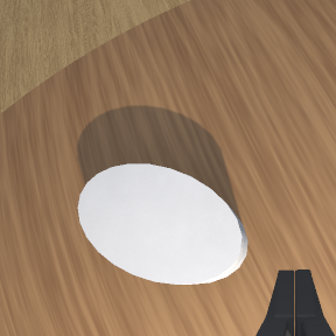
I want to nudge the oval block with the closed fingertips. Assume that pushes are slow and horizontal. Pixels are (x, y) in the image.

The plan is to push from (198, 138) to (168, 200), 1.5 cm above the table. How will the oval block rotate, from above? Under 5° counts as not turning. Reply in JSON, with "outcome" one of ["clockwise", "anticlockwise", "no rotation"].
{"outcome": "no rotation"}
